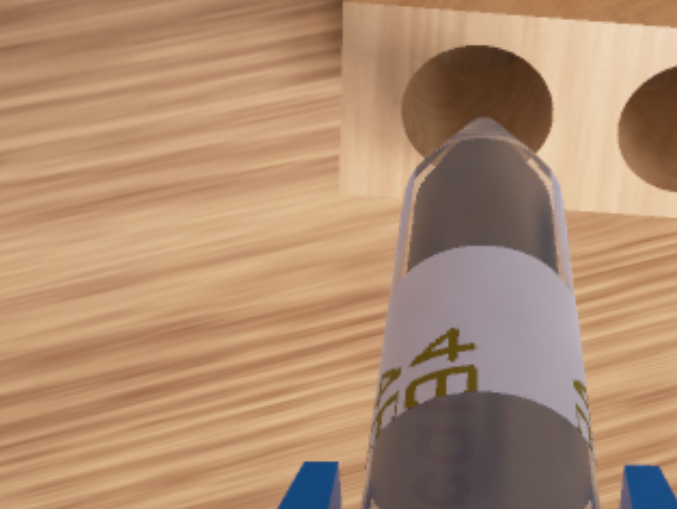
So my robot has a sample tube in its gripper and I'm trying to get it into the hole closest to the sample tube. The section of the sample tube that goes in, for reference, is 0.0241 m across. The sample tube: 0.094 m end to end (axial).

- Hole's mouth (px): (477, 113)
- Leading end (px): (483, 132)
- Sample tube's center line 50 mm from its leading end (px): (482, 341)
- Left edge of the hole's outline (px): (401, 112)
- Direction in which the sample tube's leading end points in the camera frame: [0.01, -0.44, 0.90]
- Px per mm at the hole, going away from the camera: 4.9
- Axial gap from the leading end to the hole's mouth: 6.2 mm
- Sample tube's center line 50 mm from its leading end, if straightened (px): (482, 341)
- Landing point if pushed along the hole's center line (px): (483, 114)
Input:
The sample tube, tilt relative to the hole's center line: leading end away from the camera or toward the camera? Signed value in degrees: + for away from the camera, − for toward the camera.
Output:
0
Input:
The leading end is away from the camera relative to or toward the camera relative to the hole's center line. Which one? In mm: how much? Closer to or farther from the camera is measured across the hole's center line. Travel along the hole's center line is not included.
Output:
Away, 0.1 mm
